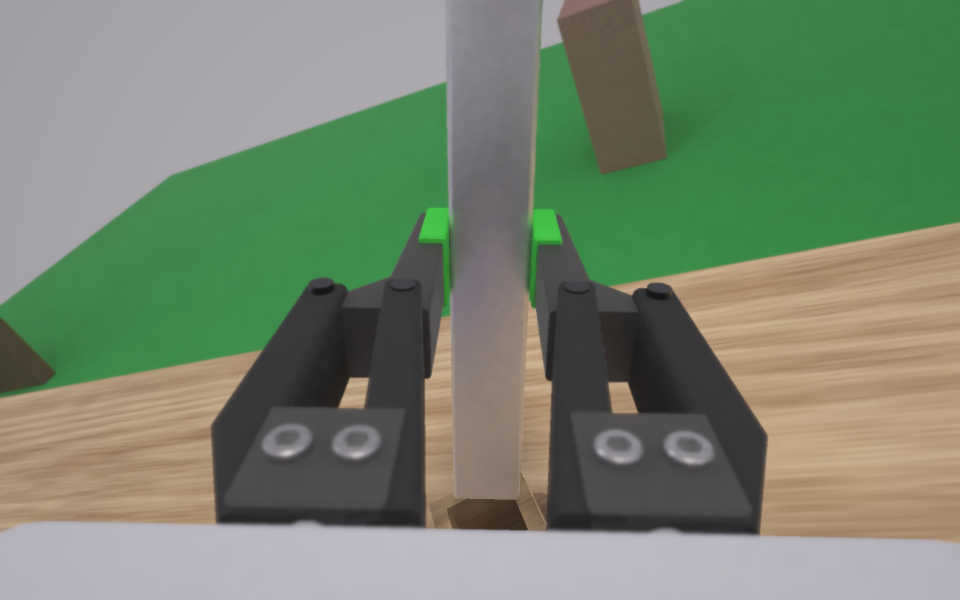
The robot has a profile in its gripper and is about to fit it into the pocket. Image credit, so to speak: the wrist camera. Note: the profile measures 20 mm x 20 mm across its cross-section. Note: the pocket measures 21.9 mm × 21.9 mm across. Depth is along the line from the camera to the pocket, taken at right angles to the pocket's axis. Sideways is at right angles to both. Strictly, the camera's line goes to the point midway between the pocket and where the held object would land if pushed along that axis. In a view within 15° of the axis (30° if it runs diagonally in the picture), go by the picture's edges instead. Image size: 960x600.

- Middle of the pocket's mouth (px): (485, 519)
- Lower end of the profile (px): (486, 475)
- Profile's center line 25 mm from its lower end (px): (487, 411)
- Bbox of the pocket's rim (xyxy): [446, 478, 528, 563]
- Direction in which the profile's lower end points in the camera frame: [-0.01, 0.89, 0.45]
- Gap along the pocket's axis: 9.7 mm
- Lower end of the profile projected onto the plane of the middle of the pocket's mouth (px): (497, 494)
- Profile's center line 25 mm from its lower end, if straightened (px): (457, 422)
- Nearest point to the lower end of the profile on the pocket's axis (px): (474, 500)
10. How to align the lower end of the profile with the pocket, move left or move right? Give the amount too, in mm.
7.0 mm left
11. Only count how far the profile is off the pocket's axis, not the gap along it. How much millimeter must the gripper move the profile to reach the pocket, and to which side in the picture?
7.0 mm to the left
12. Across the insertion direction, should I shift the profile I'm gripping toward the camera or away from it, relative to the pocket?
I should shift it toward the camera.
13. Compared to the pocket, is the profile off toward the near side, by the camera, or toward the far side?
Toward the far side, 5.9 mm.
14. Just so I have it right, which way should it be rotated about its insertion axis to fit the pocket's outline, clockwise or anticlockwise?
Anticlockwise
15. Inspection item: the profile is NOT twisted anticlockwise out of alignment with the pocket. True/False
True
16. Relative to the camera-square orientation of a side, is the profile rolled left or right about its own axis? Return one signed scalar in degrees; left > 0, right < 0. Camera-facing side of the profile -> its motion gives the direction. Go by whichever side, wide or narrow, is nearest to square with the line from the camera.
0.0
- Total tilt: 22.3 deg
